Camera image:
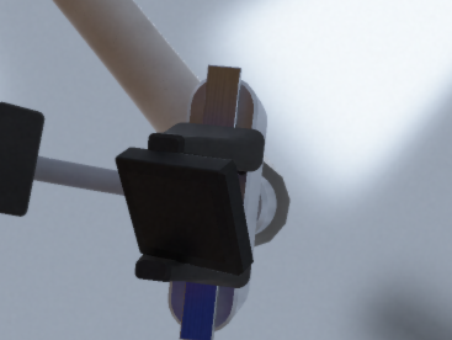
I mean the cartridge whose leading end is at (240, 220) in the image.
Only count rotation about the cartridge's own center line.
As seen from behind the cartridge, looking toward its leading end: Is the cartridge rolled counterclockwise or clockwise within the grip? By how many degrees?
Clockwise, 31°
